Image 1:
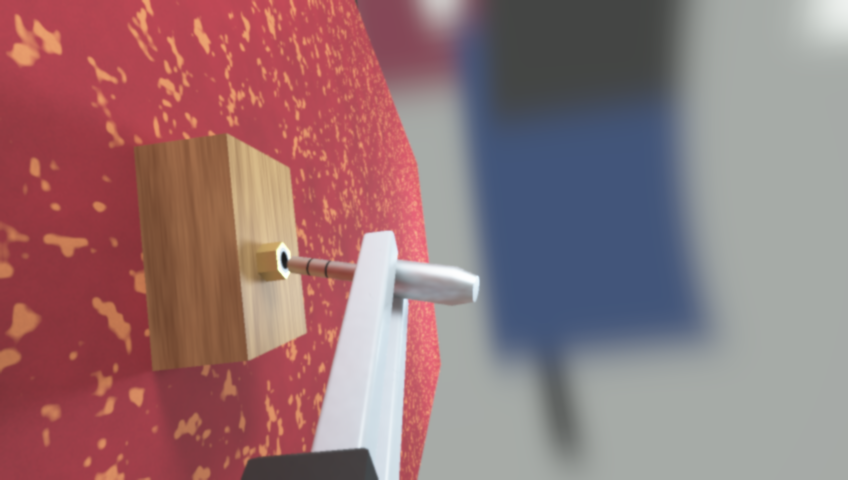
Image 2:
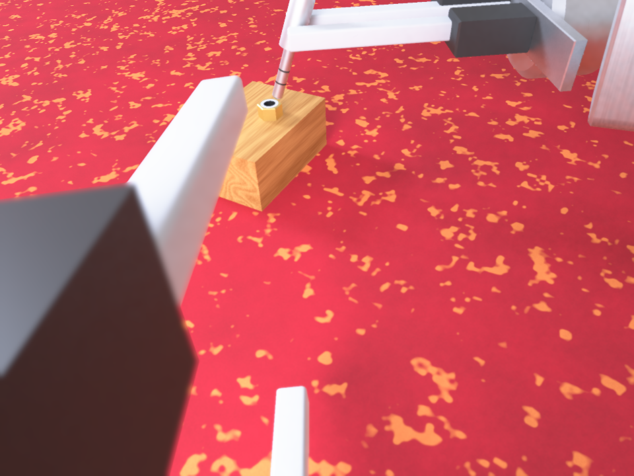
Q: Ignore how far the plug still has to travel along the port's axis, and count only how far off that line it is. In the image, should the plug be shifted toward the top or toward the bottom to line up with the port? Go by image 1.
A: Toward the top
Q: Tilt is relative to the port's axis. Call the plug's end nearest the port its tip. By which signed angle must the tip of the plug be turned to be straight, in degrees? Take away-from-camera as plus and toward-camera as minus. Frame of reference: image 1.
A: -15°
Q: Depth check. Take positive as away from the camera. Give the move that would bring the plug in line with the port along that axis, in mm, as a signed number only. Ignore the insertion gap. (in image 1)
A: +4.5
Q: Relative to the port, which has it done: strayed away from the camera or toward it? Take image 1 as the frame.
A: toward
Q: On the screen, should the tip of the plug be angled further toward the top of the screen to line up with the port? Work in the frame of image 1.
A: No
